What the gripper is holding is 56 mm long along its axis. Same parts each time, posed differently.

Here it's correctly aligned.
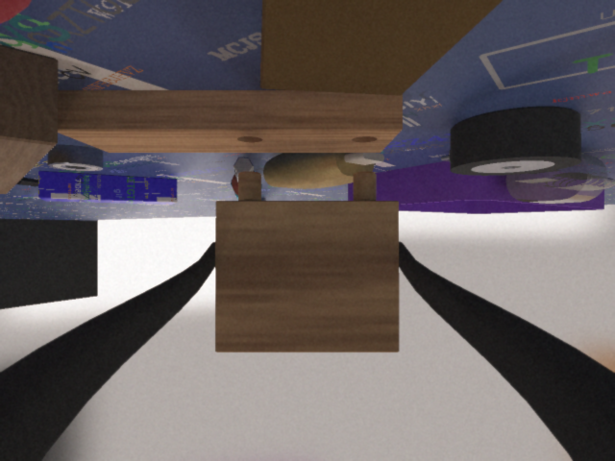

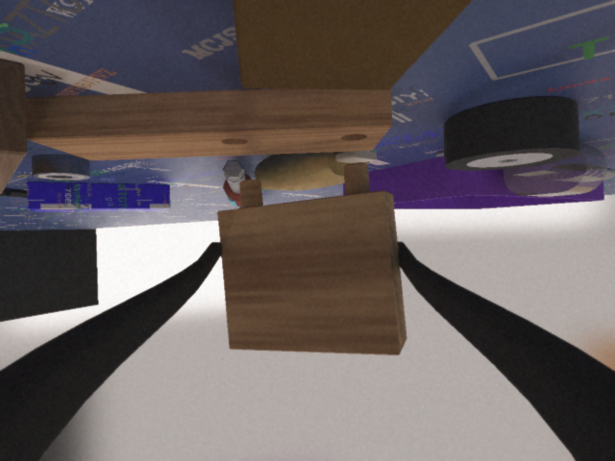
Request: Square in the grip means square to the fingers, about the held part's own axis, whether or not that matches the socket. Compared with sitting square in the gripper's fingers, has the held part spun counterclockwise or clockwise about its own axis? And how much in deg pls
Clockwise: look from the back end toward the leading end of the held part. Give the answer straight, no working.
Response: Counterclockwise, 22°
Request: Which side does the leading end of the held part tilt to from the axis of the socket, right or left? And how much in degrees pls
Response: Left, 3°
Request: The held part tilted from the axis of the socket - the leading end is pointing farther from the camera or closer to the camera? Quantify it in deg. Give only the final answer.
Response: 0°
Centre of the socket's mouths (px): (294, 139)
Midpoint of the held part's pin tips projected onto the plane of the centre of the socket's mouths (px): (298, 143)

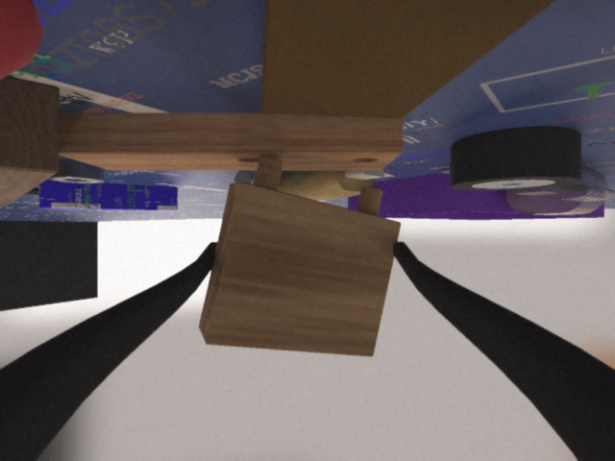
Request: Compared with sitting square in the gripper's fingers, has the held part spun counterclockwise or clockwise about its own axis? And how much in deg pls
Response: Clockwise, 24°
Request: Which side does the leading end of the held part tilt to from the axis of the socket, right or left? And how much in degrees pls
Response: Right, 12°
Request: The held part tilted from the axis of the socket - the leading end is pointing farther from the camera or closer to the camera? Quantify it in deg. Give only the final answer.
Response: Farther, 1°
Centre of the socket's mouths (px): (307, 160)
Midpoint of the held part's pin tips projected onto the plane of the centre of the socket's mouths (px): (325, 160)
